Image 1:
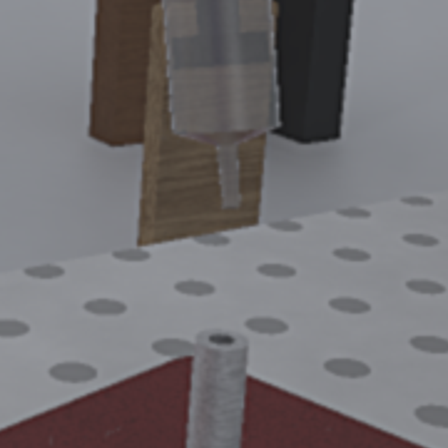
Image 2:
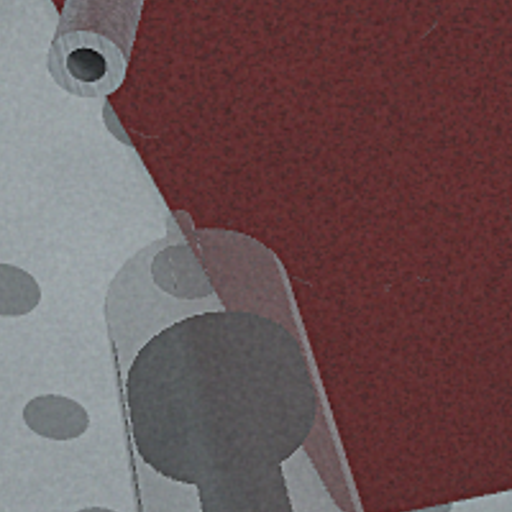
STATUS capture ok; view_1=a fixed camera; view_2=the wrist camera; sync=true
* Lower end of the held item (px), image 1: (231, 206)
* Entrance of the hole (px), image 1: (222, 339)
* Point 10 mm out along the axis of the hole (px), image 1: (226, 288)
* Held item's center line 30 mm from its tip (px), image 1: (220, 50)
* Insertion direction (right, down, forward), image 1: [-0.07, 0.97, 0.25]
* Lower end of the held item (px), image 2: (178, 221)
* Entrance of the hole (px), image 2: (86, 65)
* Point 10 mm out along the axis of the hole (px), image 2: (73, 110)
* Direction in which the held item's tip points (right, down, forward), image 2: [-0.20, -0.60, 0.78]
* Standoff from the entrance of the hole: 20.8 mm
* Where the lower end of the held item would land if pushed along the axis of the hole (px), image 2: (195, 119)
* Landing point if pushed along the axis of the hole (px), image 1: (223, 308)
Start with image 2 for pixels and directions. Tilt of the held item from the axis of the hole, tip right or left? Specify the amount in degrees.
Left, 14 degrees
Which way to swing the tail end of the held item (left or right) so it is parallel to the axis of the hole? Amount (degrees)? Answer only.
Left, 14 degrees
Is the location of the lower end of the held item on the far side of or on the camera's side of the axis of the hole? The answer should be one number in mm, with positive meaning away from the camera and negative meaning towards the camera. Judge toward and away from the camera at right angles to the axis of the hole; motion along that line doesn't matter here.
+4.3
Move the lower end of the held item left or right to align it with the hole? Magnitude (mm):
Left, 15.0 mm
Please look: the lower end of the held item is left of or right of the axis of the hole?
Right
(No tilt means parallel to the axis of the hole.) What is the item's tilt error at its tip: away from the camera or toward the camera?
The tip is off by 5° away from the camera.
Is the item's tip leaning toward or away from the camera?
It's leaning away from the camera.
